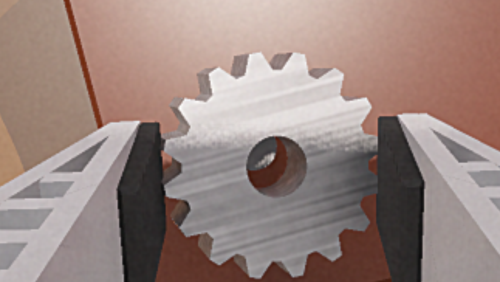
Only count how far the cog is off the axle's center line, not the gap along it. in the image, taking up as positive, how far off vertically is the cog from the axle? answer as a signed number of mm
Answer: -1 mm
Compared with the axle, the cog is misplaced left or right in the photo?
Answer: Right
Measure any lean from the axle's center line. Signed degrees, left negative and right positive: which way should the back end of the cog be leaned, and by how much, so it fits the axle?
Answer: -12°
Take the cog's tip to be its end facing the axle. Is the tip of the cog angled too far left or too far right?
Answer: Too far left
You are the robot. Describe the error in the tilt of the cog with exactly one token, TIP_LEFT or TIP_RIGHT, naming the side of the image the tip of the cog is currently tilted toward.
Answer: TIP_LEFT
